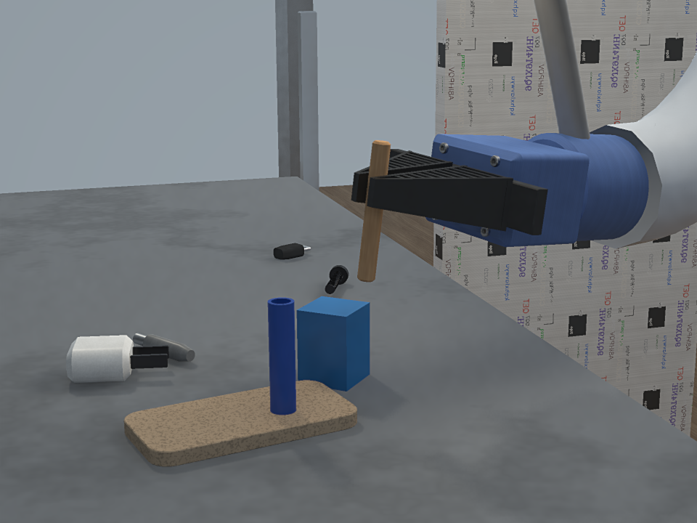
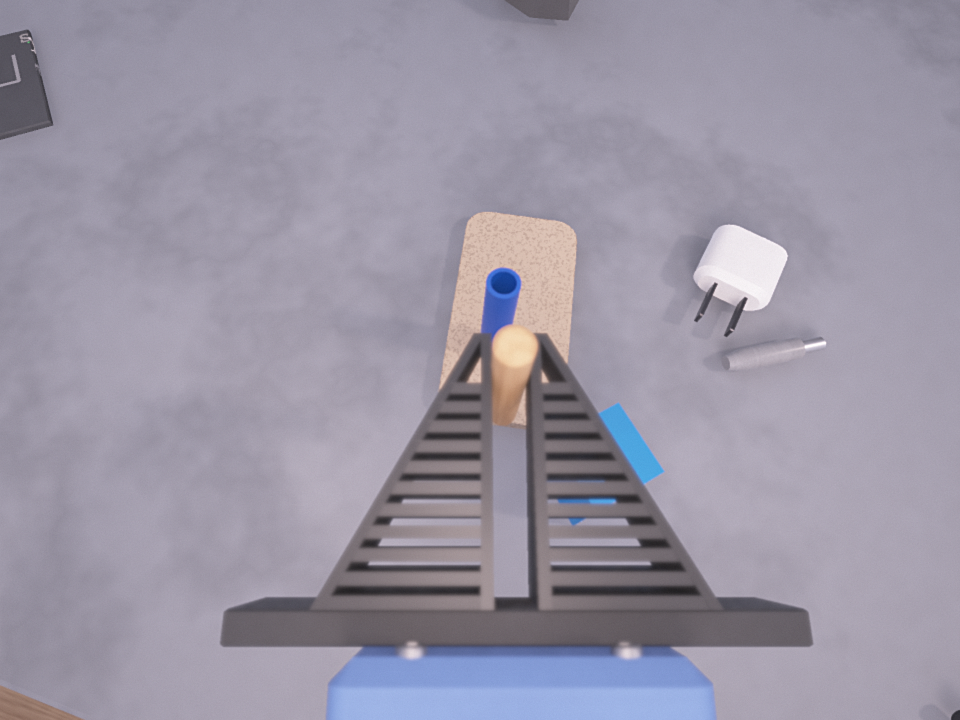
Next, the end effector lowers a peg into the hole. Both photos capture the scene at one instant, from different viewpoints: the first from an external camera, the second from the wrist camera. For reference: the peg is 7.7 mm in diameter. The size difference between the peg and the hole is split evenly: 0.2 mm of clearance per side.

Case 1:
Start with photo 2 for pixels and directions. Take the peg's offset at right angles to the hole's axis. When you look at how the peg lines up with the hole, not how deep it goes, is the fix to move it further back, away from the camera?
Yes

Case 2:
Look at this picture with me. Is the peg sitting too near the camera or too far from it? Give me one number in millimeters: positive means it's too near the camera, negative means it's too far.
+41.4 mm

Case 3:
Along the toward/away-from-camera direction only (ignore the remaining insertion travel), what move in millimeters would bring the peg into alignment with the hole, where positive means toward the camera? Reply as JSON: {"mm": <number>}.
{"mm": -41.4}

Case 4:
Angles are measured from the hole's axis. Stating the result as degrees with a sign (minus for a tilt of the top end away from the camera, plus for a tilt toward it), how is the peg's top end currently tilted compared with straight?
+6°
